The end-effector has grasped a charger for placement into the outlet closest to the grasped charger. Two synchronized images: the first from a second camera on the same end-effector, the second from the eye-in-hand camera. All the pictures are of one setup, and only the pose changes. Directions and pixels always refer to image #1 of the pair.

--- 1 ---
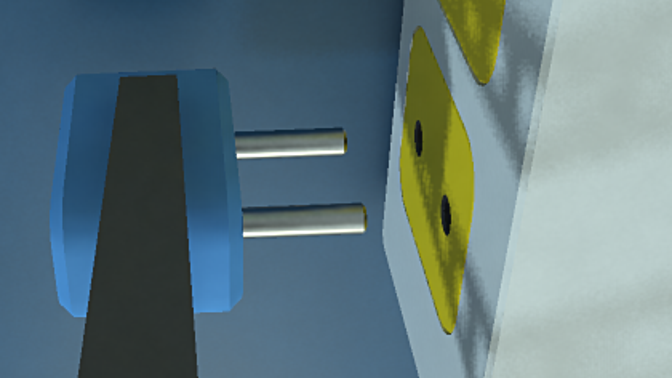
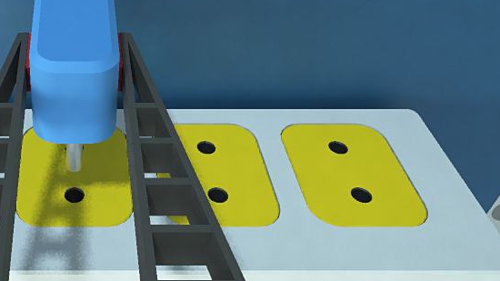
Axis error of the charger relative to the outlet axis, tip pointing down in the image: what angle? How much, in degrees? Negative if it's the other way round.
0
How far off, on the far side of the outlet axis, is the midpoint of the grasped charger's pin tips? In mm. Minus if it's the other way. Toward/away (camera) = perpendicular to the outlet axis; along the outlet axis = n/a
0.0
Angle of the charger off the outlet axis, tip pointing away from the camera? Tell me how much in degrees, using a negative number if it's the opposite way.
0
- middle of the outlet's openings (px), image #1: (431, 174)

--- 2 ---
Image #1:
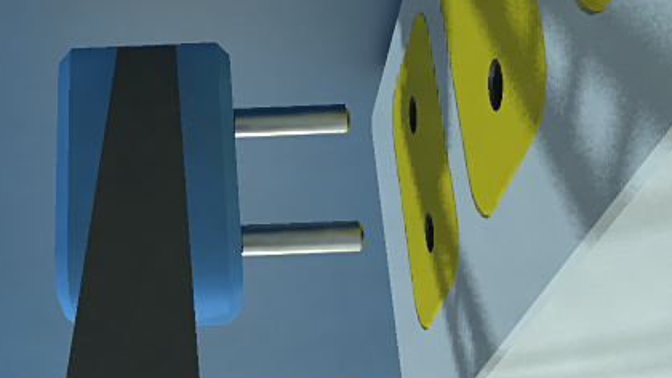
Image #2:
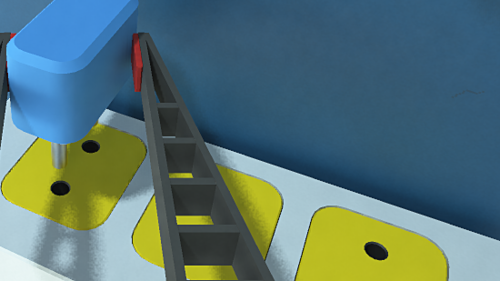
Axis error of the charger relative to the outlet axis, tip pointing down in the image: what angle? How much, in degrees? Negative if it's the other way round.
0
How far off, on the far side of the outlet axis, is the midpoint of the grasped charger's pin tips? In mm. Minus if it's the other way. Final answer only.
-0.1
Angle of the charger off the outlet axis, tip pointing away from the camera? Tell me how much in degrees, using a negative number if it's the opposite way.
1
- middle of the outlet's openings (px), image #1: (420, 172)

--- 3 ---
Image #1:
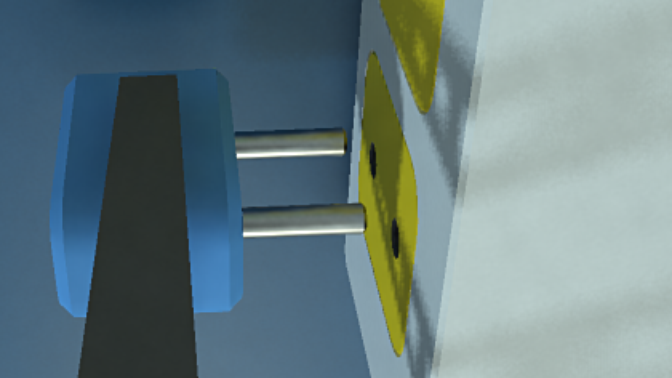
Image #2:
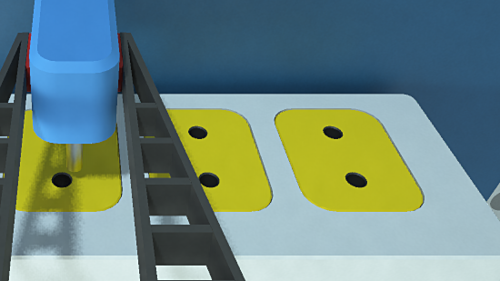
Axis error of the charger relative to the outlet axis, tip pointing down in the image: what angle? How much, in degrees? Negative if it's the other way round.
0
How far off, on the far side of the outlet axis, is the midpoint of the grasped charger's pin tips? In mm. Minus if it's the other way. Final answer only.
-1.7
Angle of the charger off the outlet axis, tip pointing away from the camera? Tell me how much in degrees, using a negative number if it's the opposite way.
0
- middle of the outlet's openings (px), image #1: (383, 197)
